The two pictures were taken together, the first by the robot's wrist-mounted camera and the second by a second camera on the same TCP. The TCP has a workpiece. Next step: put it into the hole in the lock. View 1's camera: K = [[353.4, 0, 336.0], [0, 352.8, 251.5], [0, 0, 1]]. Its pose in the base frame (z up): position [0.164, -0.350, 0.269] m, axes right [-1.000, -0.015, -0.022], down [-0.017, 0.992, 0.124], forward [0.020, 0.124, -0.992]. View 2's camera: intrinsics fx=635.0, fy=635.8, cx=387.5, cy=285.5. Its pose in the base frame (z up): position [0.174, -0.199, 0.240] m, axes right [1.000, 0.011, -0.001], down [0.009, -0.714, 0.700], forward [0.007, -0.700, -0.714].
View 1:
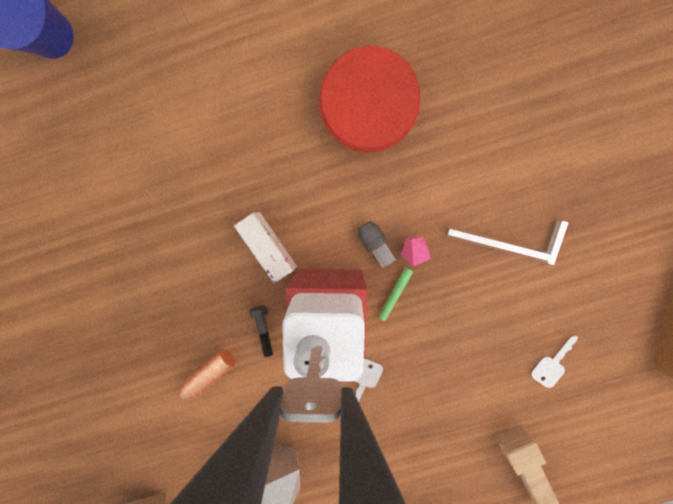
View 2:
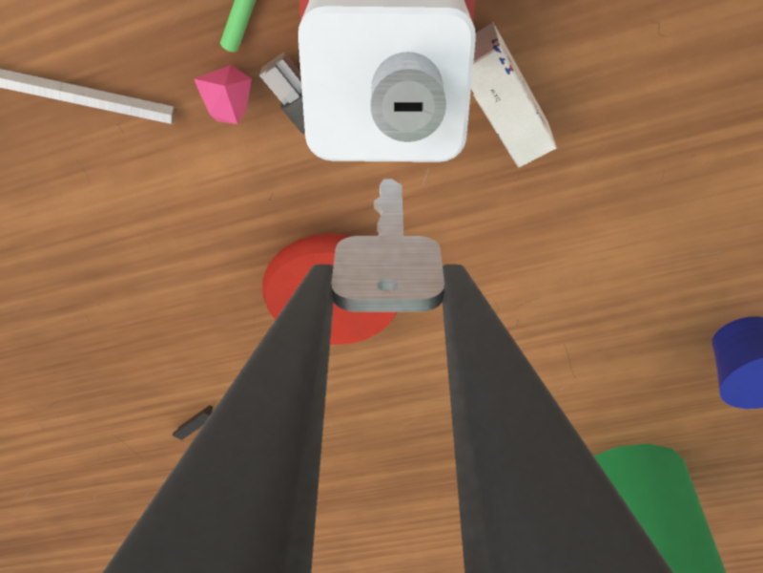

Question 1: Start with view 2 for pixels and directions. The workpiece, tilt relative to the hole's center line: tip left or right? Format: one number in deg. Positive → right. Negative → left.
0

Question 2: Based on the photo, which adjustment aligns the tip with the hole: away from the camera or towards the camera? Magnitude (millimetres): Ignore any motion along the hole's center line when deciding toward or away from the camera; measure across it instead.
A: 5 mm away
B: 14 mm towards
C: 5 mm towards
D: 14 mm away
B

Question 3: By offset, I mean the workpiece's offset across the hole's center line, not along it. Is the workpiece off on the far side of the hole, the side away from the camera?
Yes

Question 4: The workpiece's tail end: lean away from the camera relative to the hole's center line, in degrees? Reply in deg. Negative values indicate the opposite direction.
0

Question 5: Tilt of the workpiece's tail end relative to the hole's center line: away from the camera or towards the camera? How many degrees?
0 degrees

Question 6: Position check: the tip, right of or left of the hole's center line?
Left

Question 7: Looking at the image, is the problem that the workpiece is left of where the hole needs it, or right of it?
It's left of it.
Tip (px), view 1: [319, 347]
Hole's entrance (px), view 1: [311, 363]
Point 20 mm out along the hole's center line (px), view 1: [307, 388]
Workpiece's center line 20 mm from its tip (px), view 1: [315, 373]
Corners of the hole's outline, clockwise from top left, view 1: [304, 360], [318, 361], [318, 365], [304, 365]
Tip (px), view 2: [387, 182]
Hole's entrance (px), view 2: [408, 106]
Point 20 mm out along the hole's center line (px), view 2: [410, 143]
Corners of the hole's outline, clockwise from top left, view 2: [393, 101], [423, 102], [422, 111], [393, 111]
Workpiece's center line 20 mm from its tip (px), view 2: [387, 228]
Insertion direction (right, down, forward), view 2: [0.00, -0.61, 0.80]
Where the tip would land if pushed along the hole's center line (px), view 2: [387, 162]
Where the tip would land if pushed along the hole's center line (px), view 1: [320, 336]
